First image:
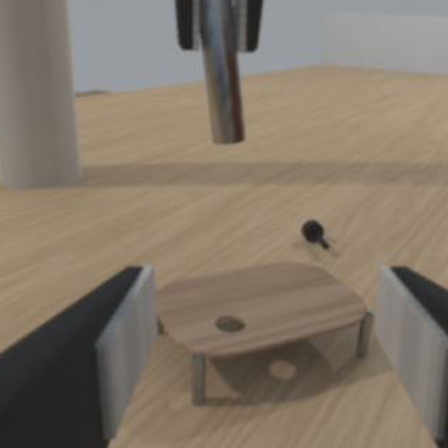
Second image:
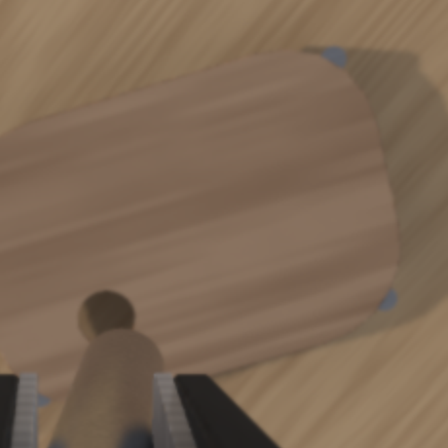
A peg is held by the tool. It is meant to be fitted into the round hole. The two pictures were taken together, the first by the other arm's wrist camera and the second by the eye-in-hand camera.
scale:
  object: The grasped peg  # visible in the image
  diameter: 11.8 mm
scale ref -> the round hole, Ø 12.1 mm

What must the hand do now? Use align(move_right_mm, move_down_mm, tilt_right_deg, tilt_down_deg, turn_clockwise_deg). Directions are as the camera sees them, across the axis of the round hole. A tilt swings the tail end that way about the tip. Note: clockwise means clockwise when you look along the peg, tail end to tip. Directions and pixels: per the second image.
align(0.8, 11.4, 8, 1, 0)
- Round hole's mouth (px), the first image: (230, 323)
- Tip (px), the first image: (229, 140)
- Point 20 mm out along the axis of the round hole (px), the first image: (232, 277)
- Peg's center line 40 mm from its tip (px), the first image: (216, 17)
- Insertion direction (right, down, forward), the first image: [-0.04, 0.92, 0.40]
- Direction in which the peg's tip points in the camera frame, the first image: [0.09, 0.91, 0.41]
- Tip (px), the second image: (122, 369)
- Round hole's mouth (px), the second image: (106, 318)
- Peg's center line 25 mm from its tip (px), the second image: (106, 432)
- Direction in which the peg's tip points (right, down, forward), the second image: [0.13, -0.26, 0.96]
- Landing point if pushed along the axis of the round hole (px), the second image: (103, 264)
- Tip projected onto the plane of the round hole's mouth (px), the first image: (224, 308)
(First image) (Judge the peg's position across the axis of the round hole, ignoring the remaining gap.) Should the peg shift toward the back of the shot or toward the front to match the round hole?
Toward the front
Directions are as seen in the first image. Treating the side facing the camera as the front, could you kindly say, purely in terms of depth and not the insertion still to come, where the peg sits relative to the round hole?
Behind it
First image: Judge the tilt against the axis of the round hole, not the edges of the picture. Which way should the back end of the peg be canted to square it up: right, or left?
It should be canted right.
